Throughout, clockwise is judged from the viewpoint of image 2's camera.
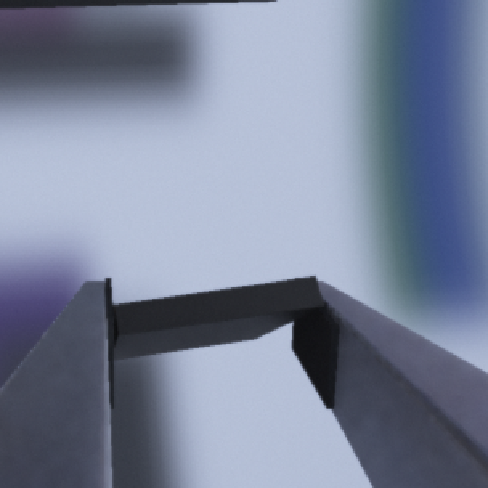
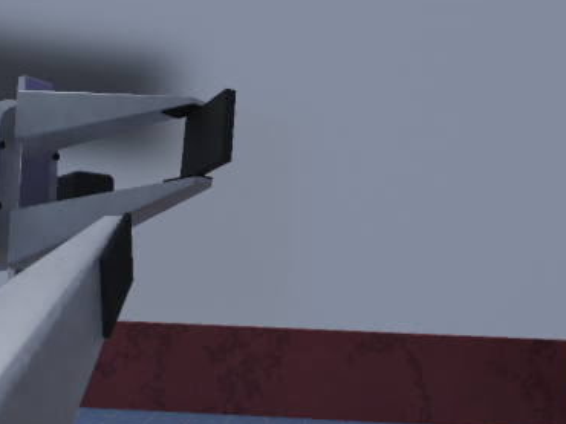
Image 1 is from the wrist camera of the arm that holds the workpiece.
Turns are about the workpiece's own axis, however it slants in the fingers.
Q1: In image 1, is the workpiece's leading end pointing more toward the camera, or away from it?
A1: away
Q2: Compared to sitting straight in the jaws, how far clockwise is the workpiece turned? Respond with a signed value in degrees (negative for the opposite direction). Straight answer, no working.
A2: 8.0
